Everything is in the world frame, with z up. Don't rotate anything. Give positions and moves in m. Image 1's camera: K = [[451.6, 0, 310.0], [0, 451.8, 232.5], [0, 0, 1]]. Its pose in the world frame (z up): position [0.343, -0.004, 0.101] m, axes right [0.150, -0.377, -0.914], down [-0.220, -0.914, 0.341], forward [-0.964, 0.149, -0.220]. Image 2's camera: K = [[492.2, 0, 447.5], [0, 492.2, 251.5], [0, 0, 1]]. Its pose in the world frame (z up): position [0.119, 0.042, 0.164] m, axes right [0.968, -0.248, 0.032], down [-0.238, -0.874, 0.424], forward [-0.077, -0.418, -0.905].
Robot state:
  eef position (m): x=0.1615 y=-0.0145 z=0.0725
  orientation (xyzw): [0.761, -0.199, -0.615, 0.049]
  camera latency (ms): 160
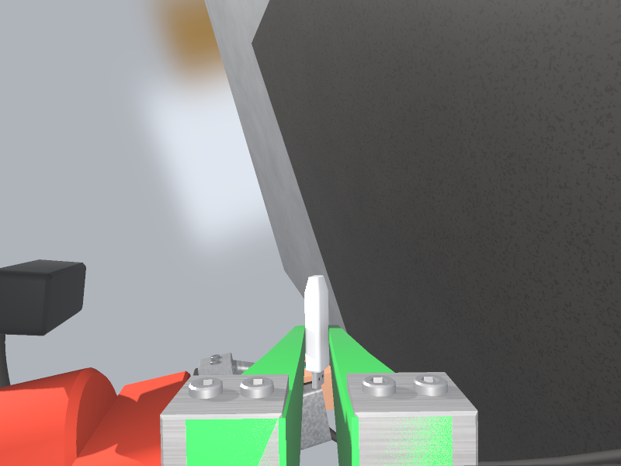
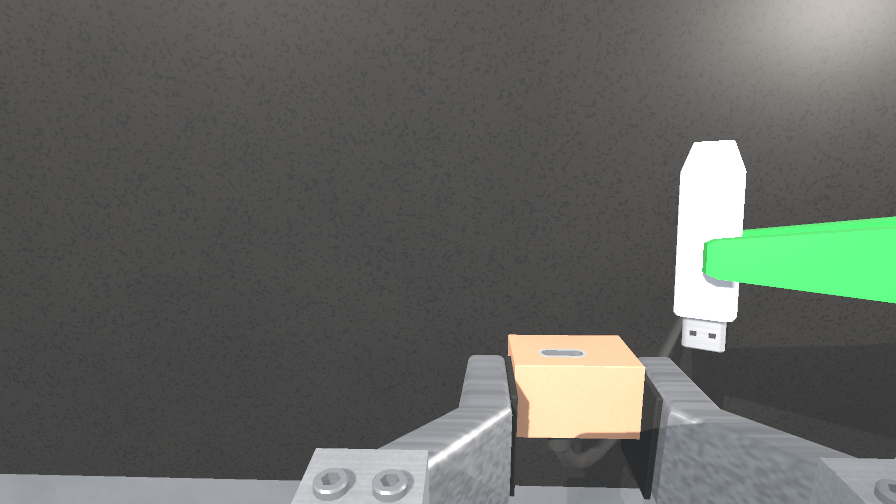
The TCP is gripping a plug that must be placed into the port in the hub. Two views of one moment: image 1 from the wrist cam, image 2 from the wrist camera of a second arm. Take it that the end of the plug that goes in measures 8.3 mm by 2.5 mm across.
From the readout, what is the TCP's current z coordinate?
0.0725 m

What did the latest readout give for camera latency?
160 ms
